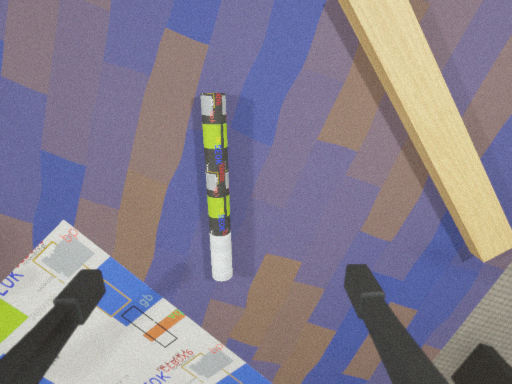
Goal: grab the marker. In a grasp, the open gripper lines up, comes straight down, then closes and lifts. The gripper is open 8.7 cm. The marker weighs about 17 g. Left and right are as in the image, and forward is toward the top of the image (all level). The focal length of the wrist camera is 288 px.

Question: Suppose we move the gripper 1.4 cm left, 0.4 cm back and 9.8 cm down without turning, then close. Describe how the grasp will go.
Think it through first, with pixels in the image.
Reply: Open fingertips: (152, 192) and (279, 190)
Their height above the table: 1.9 cm
Way in: clear.
Between the pads: nothing. They close 0.2 cm short of it.
Answer: The fingers miss it, and close on air.

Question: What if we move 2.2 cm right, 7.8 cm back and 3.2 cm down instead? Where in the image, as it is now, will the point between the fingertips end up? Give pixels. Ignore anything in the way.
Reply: (274, 356)

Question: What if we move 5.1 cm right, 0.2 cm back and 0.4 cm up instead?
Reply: (368, 287)
